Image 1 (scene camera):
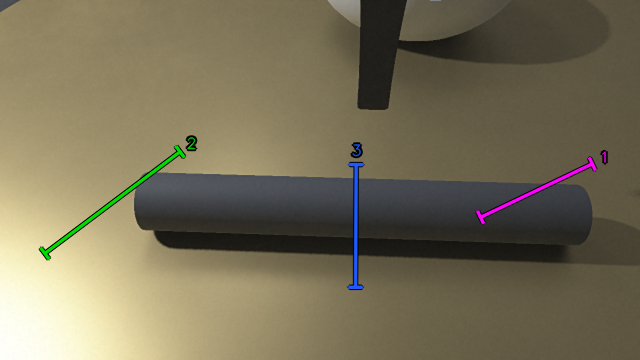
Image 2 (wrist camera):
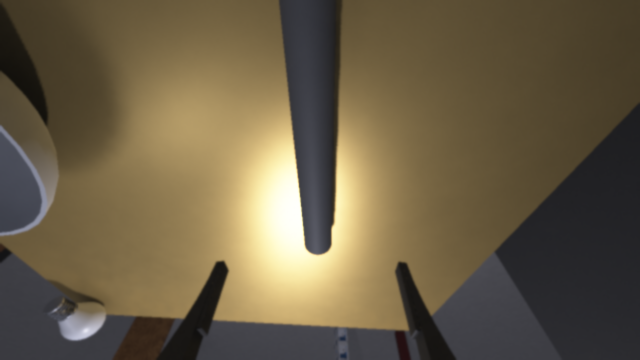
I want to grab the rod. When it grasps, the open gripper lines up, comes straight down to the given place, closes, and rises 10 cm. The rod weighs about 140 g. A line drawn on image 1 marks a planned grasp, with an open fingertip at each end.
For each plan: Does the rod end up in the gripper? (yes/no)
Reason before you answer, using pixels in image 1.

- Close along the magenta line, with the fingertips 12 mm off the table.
Open fingertips: (480, 217) and (592, 163)
Way in: a finger hits the rod at (484, 190).
Answer: no
